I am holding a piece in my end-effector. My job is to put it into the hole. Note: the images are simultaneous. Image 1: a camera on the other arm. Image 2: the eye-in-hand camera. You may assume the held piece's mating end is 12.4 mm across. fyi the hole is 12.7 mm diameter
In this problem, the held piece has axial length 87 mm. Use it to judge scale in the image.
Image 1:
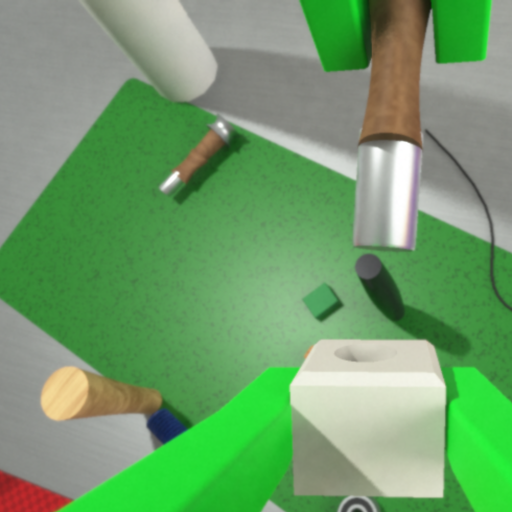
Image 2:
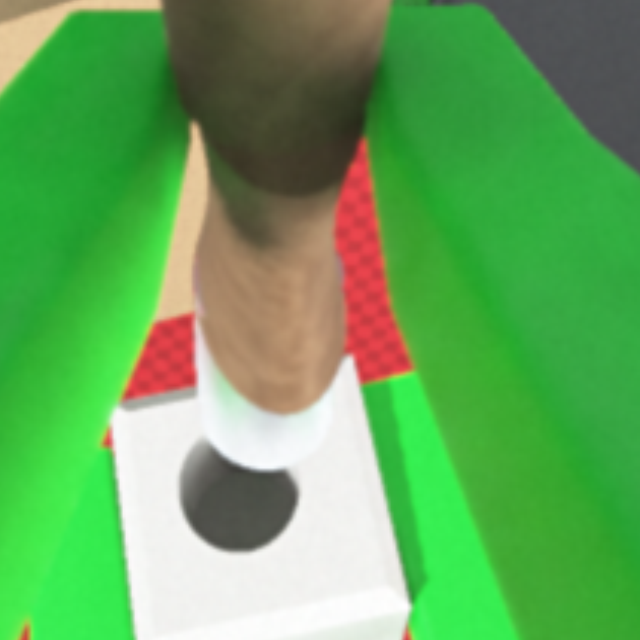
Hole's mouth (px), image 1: (365, 352)
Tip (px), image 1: (383, 248)
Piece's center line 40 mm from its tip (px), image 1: (397, 40)
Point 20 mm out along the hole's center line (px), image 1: (365, 252)
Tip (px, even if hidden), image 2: (265, 404)
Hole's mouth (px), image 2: (239, 485)
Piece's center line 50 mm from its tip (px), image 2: (273, 54)
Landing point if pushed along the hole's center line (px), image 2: (270, 467)
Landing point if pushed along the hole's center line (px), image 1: (383, 351)
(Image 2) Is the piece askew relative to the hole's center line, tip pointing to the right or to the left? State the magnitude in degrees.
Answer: Left, 2°
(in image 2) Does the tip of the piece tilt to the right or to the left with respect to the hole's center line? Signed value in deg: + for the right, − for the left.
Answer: -2
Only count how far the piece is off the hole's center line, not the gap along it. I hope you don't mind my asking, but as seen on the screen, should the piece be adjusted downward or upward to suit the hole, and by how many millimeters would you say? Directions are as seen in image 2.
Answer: Downward, 2 mm
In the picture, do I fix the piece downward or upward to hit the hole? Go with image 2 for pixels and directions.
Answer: Fix it downward in the picture.
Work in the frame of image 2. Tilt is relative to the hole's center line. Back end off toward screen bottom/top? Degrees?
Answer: Toward screen top, 9°
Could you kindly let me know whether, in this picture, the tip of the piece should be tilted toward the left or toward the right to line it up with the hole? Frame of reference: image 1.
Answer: The tip should be tilted toward the right.
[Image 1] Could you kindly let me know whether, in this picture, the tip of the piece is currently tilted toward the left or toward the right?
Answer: The tip is tilted toward the left.
